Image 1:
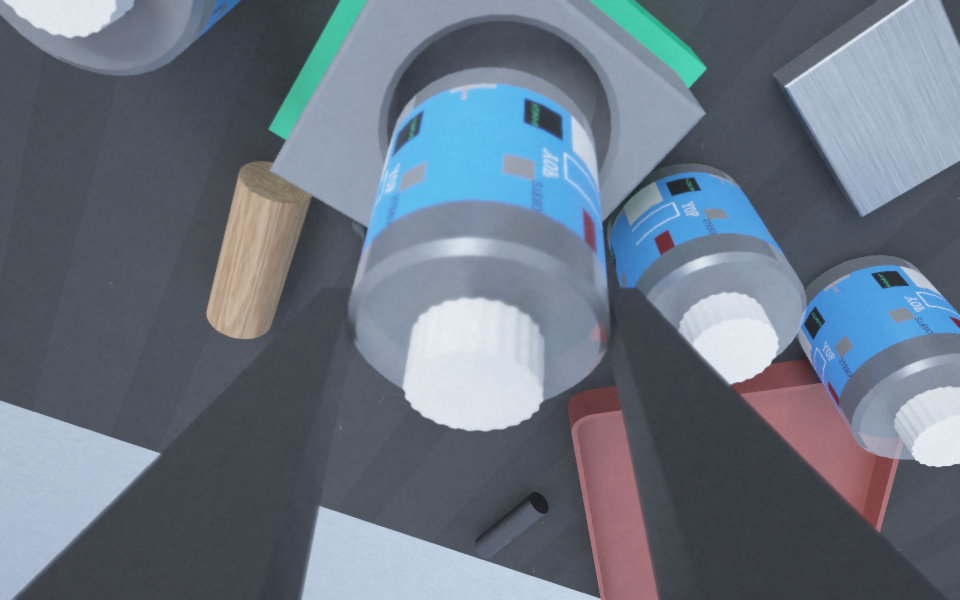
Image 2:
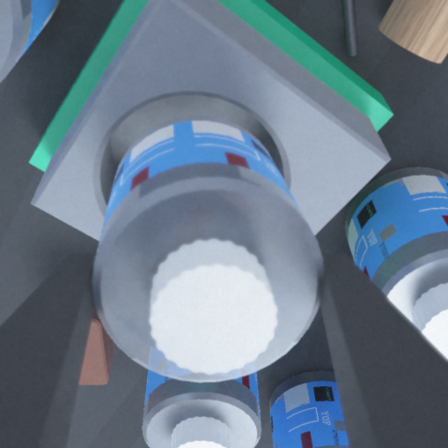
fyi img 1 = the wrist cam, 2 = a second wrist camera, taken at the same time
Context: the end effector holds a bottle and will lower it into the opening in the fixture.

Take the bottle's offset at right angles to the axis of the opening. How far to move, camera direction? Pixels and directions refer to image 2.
1 mm away from the camera.
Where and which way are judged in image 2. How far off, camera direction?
1 mm too close to the camera.
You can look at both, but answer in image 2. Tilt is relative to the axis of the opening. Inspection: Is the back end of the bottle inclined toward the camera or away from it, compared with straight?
The back end is inclined 11° toward the camera.
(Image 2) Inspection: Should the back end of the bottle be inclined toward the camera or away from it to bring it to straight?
The back end should be inclined 11° away from the camera.
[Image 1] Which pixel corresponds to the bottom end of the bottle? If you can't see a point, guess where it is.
(493, 156)
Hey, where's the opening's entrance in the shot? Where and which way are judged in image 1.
(499, 140)
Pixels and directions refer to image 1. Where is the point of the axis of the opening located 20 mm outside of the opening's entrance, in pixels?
(500, 175)
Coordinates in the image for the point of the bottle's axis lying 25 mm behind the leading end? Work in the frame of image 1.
(487, 221)
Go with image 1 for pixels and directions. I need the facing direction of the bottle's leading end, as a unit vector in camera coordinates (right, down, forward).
[0.06, -0.74, 0.67]
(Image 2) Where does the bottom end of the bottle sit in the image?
(196, 197)
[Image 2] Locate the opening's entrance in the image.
(192, 187)
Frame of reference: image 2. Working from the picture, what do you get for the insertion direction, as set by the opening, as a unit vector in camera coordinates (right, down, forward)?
[0.00, -0.60, 0.80]
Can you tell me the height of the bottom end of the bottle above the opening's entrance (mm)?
8
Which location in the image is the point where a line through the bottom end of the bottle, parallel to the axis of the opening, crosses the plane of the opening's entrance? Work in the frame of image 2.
(197, 184)
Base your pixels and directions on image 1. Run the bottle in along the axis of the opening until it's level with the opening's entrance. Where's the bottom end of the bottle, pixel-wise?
(492, 143)
